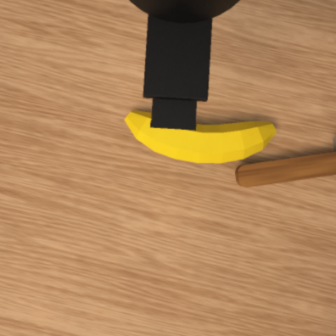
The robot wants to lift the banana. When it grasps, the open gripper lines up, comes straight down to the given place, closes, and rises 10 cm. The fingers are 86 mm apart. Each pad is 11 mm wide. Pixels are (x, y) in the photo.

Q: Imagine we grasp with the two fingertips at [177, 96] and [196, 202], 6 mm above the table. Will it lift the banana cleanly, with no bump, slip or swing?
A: Yes.
